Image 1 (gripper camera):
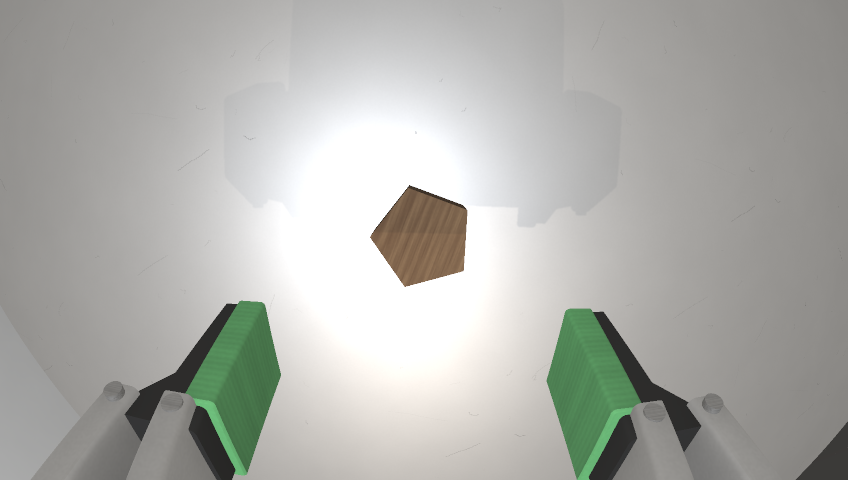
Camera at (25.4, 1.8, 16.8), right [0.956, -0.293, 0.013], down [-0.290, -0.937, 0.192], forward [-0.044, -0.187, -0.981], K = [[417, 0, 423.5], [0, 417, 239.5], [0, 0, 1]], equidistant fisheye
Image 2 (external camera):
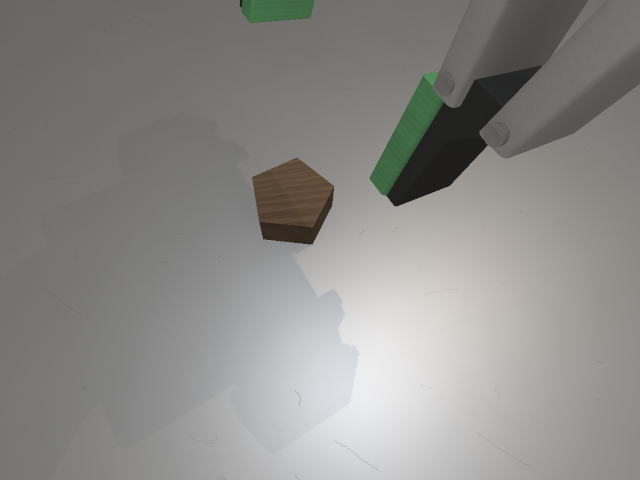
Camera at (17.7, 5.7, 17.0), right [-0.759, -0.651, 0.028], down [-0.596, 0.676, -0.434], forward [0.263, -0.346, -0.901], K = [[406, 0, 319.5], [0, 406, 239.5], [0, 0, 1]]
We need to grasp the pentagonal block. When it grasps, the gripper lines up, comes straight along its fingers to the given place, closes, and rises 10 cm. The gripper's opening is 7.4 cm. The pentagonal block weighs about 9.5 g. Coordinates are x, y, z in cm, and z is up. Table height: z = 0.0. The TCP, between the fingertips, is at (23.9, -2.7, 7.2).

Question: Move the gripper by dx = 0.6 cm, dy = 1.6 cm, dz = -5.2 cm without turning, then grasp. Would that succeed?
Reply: No

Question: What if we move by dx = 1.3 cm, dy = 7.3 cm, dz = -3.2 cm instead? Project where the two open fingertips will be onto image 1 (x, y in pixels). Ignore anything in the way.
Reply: (269, 76) and (503, 77)

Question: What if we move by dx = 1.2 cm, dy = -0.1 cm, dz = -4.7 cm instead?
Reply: (345, 281) and (547, 284)
